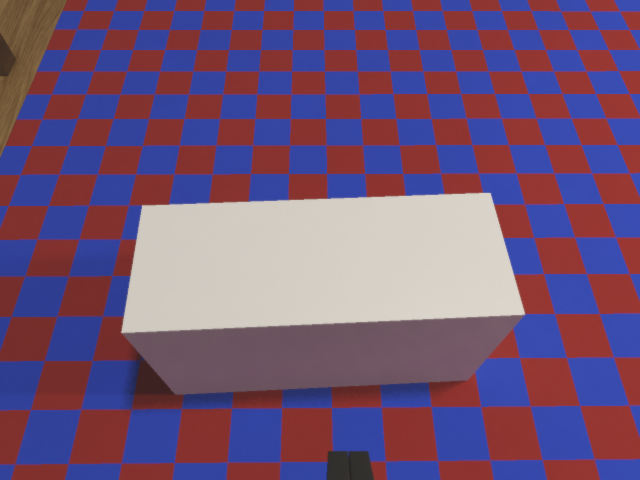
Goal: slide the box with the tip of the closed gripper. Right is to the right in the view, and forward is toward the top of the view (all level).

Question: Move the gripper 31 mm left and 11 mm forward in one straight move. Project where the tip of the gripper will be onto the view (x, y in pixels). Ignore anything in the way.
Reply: (253, 432)

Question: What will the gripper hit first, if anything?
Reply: Nothing

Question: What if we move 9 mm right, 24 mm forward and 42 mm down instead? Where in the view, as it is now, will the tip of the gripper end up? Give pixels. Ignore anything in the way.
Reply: (362, 421)
